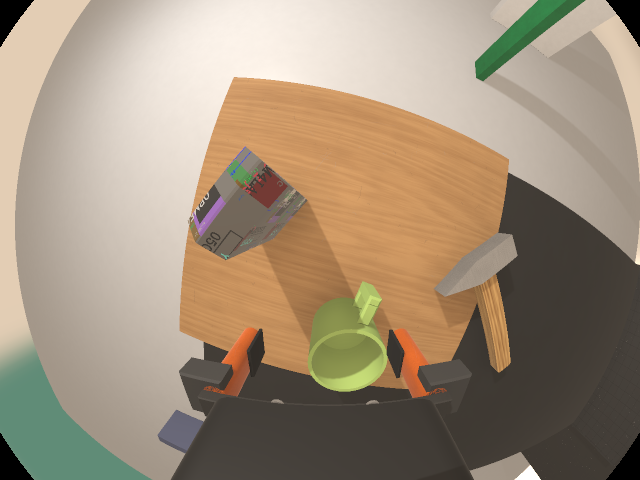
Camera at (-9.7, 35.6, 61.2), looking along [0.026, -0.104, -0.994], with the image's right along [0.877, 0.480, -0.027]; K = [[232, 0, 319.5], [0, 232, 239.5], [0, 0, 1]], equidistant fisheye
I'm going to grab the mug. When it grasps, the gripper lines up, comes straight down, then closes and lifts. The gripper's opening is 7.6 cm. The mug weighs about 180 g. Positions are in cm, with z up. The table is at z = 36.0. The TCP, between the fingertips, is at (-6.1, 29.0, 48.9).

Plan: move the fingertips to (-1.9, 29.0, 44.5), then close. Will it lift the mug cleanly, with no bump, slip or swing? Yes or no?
No

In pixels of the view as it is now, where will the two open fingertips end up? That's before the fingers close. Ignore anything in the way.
(323, 337) and (414, 333)

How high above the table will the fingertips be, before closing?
8.5 cm

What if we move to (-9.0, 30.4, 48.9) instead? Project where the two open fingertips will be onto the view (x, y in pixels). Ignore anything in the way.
(231, 299) and (360, 303)

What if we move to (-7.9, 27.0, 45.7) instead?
(244, 327) and (343, 331)

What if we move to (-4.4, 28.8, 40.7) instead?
(300, 307) and (379, 306)

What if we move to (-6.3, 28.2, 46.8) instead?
(264, 332) and (371, 333)

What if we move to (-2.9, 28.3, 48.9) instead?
(304, 370) and (418, 364)

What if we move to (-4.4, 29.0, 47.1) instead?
(291, 338) and (399, 336)

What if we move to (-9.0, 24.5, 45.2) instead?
(224, 339) and (314, 346)

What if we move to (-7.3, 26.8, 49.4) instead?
(232, 358) and (353, 365)
